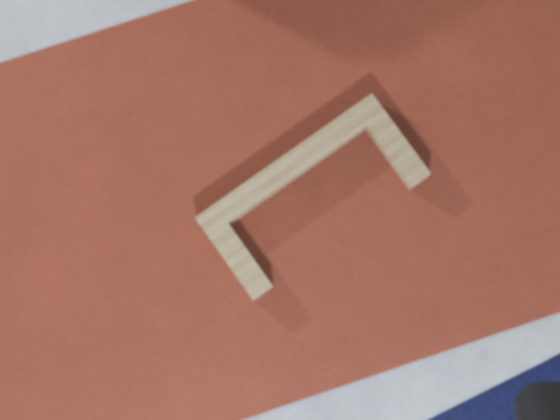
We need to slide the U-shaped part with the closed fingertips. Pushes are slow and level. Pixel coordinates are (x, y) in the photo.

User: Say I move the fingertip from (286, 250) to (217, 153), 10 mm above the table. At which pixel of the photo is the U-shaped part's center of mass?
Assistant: (302, 182)

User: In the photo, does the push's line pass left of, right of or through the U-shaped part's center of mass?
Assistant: Left of it

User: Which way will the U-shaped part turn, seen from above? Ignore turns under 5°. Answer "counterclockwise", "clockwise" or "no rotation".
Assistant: clockwise
